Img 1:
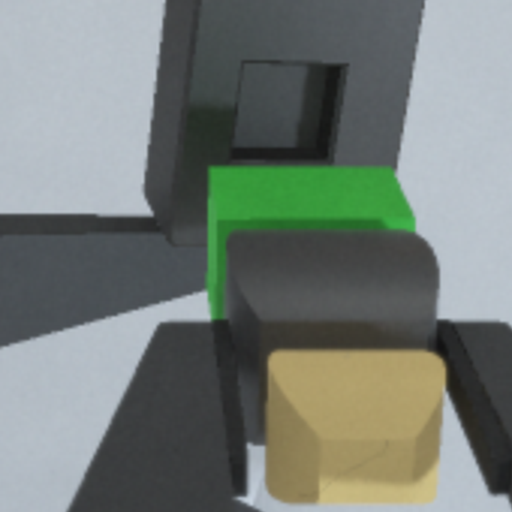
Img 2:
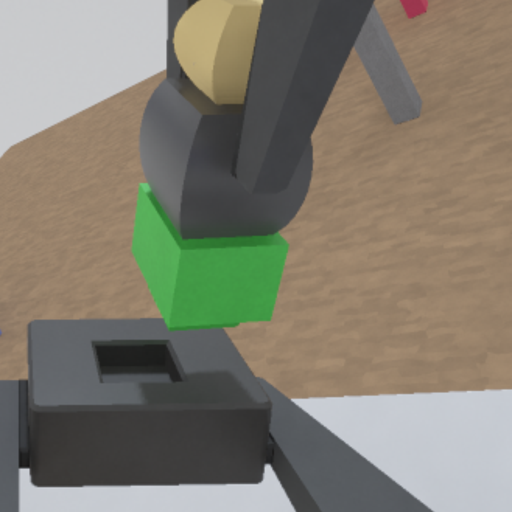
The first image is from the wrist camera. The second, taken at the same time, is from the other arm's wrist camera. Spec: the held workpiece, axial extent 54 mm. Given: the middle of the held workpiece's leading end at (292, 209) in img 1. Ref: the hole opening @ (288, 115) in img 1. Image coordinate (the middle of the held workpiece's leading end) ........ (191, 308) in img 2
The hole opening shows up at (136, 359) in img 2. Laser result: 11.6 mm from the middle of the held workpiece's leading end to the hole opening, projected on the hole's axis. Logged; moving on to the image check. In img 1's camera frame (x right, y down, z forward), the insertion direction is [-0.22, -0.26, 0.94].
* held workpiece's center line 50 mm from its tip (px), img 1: (358, 444)
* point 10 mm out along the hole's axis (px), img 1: (312, 142)
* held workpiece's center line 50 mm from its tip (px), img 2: (240, 27)
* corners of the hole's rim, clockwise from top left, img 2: (94, 342), (166, 341), (184, 379), (103, 380)
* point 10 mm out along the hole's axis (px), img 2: (139, 311)
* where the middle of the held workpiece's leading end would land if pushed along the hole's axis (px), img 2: (186, 364)
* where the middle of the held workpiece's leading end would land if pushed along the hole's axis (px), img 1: (266, 174)
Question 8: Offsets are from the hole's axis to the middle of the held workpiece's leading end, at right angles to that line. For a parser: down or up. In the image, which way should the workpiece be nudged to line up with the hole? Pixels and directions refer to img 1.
up
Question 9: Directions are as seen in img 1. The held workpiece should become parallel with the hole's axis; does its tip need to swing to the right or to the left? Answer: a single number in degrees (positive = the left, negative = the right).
12
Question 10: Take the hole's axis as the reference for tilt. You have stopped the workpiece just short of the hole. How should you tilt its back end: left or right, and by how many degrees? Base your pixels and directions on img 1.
Right, 12°
